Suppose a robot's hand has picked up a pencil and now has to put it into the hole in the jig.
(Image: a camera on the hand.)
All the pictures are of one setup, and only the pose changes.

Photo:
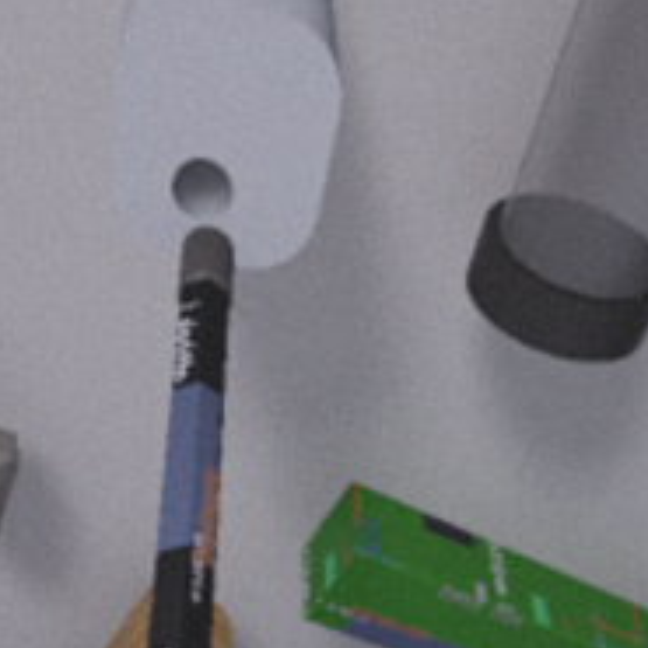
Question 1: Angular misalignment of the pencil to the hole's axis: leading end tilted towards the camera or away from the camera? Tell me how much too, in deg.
1° towards
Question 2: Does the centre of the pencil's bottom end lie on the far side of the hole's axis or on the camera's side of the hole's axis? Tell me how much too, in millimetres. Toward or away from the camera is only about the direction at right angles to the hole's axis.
7.9 mm to the far side
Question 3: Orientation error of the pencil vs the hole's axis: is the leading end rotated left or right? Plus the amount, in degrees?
1° right
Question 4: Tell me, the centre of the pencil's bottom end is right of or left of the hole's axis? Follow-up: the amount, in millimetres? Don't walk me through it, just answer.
1.2 mm right
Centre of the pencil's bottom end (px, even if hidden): (208, 248)

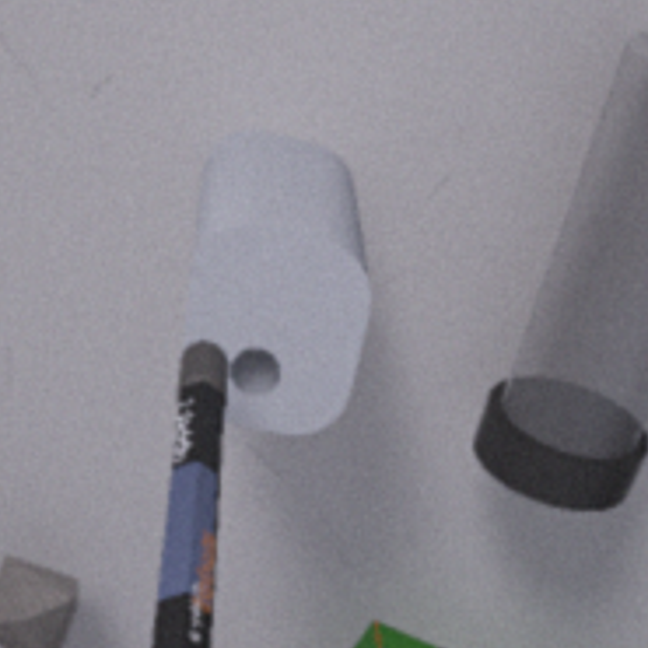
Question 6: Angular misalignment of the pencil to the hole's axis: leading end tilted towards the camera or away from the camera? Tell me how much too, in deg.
0°
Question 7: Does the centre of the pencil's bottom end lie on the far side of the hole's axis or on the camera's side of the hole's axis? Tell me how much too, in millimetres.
4.9 mm to the camera's side
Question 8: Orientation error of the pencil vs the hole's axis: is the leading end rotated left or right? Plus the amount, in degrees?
0°
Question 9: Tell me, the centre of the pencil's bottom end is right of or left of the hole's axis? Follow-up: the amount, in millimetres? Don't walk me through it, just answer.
8.1 mm left
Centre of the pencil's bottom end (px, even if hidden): (205, 361)

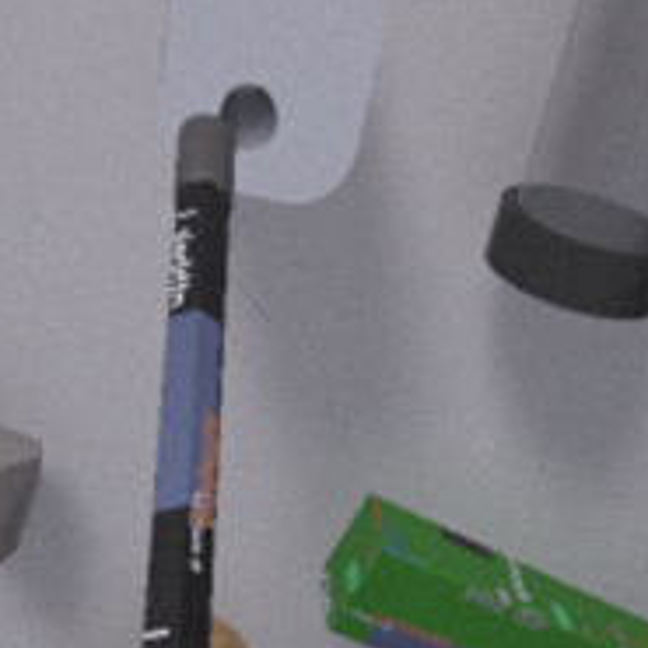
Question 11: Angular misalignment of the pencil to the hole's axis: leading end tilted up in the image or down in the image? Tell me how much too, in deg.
18° up
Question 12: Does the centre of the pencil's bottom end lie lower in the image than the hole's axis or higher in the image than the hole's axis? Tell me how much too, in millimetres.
1.8 mm higher
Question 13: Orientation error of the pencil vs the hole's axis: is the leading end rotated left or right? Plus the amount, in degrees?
5° right
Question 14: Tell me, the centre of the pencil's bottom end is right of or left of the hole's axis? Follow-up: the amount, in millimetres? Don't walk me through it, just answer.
5.9 mm left
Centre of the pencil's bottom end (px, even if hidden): (207, 137)

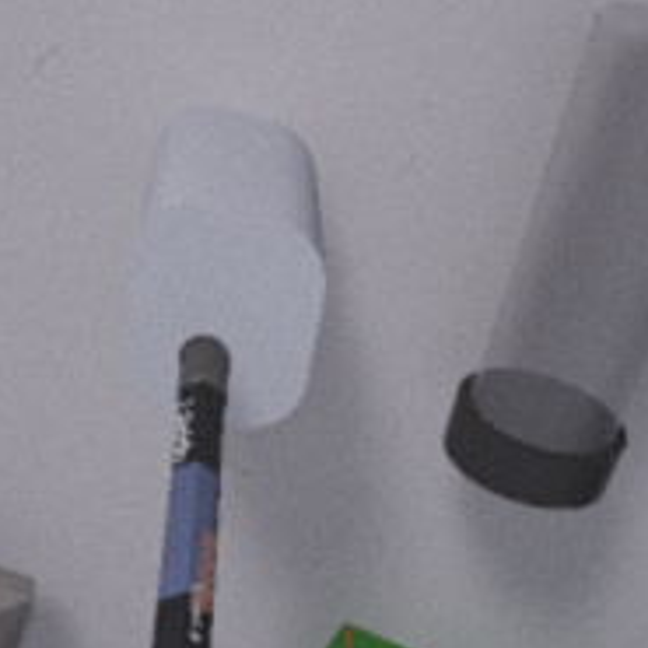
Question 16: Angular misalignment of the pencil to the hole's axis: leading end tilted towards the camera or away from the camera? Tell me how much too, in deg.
0°
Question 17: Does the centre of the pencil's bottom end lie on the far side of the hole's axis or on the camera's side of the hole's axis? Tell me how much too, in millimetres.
0.0 mm
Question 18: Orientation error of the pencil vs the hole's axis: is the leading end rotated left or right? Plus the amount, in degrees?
0°
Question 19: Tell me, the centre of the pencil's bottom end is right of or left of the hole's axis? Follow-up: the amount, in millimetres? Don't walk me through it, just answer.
0.0 mm
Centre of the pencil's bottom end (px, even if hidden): (205, 361)

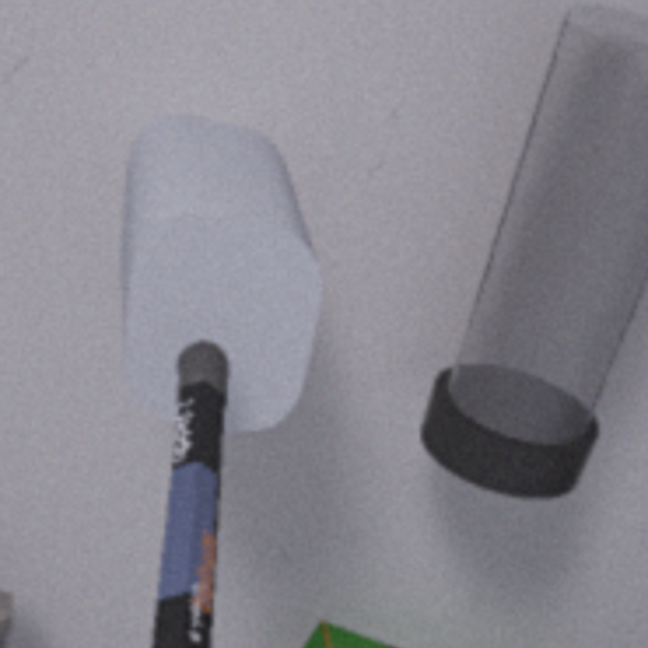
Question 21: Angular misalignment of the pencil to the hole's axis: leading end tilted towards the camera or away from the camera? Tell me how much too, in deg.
0°
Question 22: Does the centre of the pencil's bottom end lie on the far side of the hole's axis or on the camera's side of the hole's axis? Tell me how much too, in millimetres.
1.2 mm to the camera's side
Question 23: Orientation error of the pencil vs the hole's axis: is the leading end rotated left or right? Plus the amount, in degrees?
6° right
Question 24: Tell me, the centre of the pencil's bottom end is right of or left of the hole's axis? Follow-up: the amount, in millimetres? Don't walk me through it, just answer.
0.4 mm right
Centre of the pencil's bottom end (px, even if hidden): (205, 361)

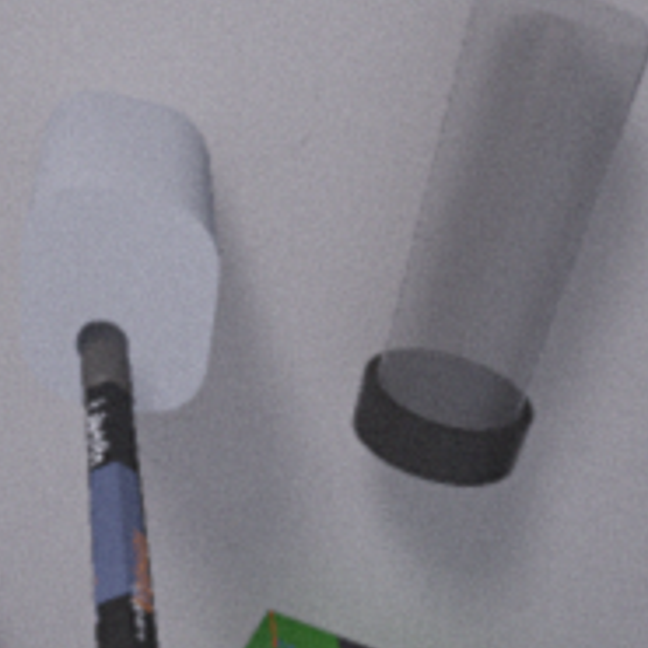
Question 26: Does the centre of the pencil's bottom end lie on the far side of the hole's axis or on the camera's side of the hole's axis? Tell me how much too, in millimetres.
1.2 mm to the far side
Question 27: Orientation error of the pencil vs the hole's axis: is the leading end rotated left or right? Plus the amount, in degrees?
4° left
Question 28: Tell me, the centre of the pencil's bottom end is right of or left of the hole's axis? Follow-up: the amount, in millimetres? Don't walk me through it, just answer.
0.5 mm right
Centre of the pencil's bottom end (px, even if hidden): (105, 361)

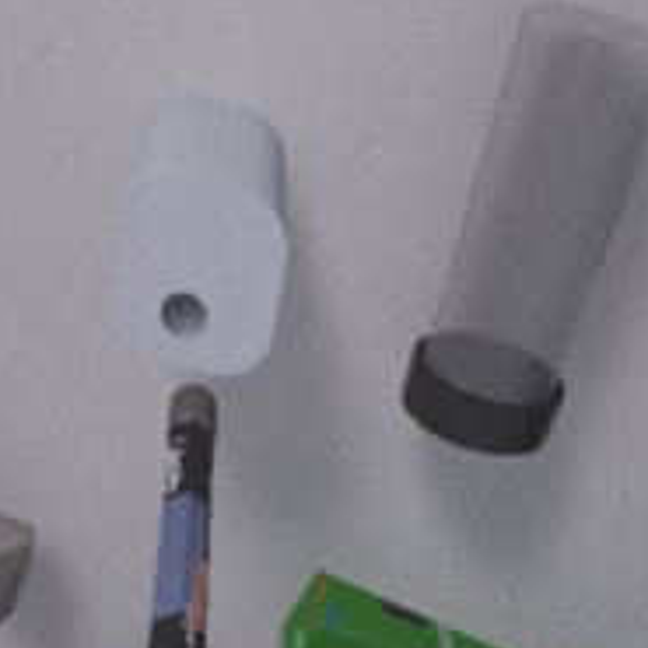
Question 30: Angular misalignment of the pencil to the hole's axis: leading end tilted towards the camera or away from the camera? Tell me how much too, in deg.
4° away
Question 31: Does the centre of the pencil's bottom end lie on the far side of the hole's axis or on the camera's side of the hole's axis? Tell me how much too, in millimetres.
0.5 mm to the far side
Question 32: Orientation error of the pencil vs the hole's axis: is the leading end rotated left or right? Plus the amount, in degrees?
0°
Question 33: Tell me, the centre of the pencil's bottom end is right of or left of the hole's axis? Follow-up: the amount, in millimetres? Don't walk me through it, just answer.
3.3 mm right
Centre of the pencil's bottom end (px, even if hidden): (193, 404)

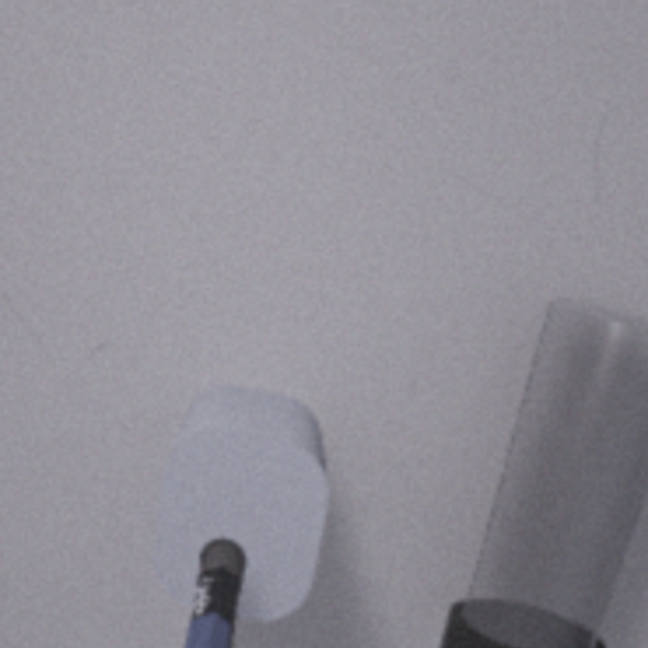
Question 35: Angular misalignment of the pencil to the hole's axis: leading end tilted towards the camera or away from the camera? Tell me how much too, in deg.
0°
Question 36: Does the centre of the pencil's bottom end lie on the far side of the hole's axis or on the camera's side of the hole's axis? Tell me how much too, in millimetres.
0.0 mm
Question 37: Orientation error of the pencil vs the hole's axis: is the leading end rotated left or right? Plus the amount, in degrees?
0°
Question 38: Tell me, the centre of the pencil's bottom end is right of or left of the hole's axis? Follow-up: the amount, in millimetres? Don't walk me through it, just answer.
0.1 mm right
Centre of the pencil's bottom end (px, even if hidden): (223, 561)
